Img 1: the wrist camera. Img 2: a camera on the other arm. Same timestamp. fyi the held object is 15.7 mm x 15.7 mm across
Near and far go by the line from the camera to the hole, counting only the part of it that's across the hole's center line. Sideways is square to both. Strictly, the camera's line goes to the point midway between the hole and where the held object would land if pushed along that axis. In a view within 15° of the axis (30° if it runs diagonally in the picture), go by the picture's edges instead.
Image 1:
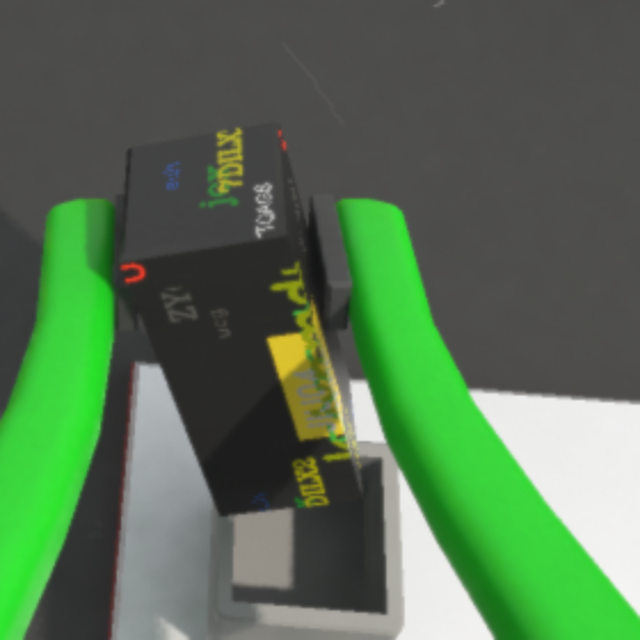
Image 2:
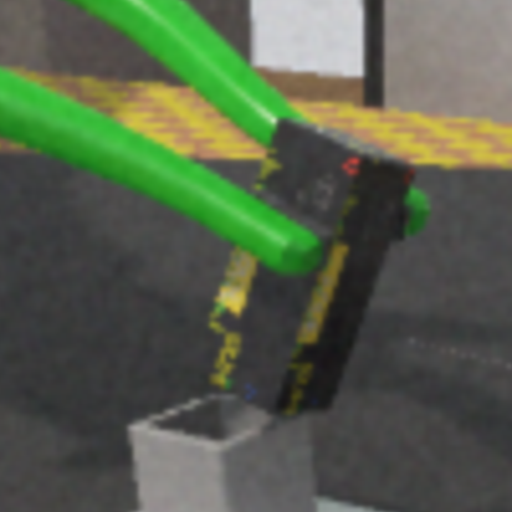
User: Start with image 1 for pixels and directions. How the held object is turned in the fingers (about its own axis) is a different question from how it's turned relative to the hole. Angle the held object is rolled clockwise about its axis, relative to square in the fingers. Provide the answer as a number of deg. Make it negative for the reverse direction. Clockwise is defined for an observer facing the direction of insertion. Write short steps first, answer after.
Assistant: Across its tip, its midline runs from (225, 457) to (351, 440)
Square in the fingers, that would run from (225, 459) to (351, 438)
So it's rolled about 2° clockwise
Answer: +2

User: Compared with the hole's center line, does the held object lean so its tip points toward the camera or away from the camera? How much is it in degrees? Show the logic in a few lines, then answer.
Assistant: Tip at (288, 449)
30 mm back along its center line: (227, 267)
If it were straight, that would be at (317, 343)
The difference has a component of 51.6 px away from the camera
At about 9.46 px/mm, that's 51.6 / 9.46 = 5.5 mm
Its back end leans asin(5.5 / 30) = 11° that way, so its tip points toward the camera
Answer: 11 degrees toward

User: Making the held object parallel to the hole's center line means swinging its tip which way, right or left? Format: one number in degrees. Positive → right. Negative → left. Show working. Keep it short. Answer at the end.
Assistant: Tip at (288, 449)
30 mm back along its center line: (227, 267)
If it were straight, that would be at (317, 343)
The difference has a component of 111.4 px left
At about 10.35 px/mm, that's 111.4 / 10.35 = 10.8 mm
Its back end leans asin(10.8 / 30) = 21° that way, so its tip points right
Answer: -21

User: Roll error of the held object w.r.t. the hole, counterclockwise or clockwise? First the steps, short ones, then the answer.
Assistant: Across its tip, its midline runs from (225, 457) to (351, 440)
Matched to the hole, that would run from (225, 453) to (351, 445)
So it's rolled about 5° counterclockwise
Answer: Counterclockwise

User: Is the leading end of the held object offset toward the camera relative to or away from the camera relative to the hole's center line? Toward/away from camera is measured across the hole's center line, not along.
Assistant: Away

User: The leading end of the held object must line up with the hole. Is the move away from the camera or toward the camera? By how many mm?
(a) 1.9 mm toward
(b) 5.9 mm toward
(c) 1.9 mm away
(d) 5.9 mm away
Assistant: b

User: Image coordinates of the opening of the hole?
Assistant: (309, 527)

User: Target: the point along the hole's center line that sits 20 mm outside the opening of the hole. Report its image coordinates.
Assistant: (330, 469)

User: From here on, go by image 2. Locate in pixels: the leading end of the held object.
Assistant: (262, 394)

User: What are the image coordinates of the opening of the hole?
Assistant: (219, 418)

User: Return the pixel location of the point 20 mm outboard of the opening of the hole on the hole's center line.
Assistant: (205, 294)

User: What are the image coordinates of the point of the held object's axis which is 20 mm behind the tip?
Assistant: (303, 275)

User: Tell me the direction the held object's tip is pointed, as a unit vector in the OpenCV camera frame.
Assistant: [-0.37, 0.89, 0.29]

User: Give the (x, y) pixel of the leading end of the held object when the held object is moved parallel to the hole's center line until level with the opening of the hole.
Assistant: (264, 420)

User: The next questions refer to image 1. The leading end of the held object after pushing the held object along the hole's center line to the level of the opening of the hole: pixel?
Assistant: (284, 461)
